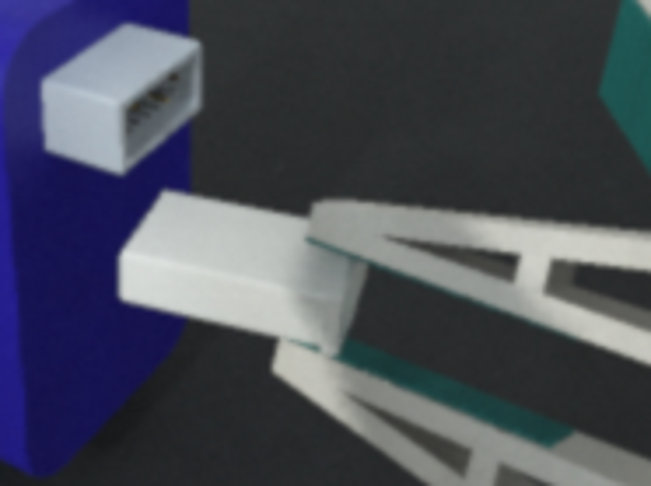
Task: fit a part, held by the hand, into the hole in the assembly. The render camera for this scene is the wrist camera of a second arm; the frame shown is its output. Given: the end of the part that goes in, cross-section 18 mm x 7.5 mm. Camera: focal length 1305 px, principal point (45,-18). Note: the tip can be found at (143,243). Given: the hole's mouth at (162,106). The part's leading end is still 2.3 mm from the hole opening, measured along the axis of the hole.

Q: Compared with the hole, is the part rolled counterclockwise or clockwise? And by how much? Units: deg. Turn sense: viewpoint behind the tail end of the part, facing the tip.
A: 3° clockwise
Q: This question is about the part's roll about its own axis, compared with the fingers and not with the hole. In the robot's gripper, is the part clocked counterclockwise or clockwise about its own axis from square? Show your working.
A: Across its tip, its midline runs from (142,266) to (143,219)
Square in the fingers, that would run from (139,270) to (147,216)
So it's rolled about 22° counterclockwise
=> counterclockwise
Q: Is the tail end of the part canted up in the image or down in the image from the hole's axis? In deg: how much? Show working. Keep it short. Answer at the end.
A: Tip at (143,243)
20 mm back along its center line: (287,274)
If it were straight, that would be at (275,290)
The difference has a component of 18.1 px up in the image
At about 7.81 px/mm, that's 18.1 / 7.81 = 2.3 mm
Its tail end leans asin(2.3 / 20) = 7° that way, so its tip points down in the image
=> 7° up
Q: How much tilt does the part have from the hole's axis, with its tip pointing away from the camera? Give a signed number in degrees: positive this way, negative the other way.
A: -11
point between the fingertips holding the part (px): (309,283)
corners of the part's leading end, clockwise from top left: (164,188), (163,234), (120,301), (120,252)
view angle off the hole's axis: 62°
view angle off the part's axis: 74°
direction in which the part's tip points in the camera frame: [-0.92, -0.13, 0.37]
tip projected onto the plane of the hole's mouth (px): (129,238)
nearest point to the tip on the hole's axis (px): (177,110)
